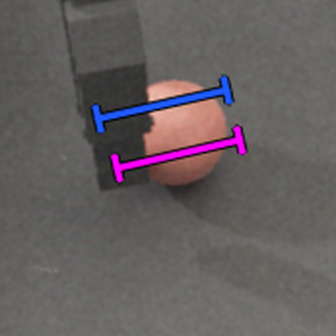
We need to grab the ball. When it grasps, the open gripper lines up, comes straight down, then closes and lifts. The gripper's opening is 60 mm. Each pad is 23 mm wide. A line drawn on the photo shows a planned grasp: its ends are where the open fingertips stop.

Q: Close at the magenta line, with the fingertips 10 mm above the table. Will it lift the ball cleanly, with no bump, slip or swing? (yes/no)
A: yes
